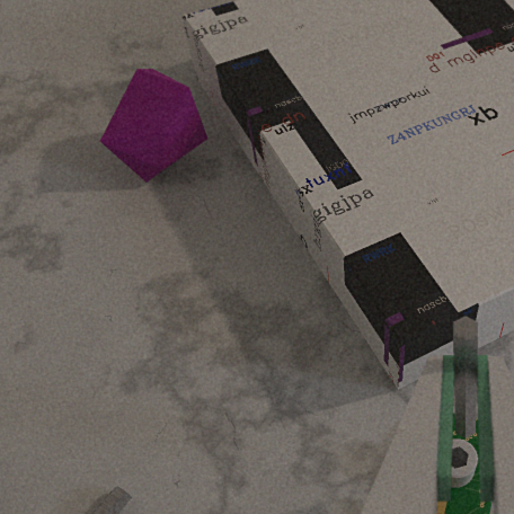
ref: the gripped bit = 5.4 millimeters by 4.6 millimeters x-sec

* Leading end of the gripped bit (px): (465, 428)
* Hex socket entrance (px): (457, 457)
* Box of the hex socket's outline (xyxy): [446, 446, 468, 468]
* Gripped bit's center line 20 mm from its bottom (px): (465, 388)
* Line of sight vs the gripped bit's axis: 25°
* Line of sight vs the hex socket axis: 23°
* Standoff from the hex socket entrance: 16.6 mm
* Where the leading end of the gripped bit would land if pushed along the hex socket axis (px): (458, 455)

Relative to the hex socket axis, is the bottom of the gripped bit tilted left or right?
Right

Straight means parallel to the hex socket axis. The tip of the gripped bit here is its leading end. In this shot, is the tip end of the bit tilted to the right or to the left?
It's tilted to the right.

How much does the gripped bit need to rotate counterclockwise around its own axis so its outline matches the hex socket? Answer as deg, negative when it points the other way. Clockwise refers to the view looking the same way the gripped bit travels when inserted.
-11
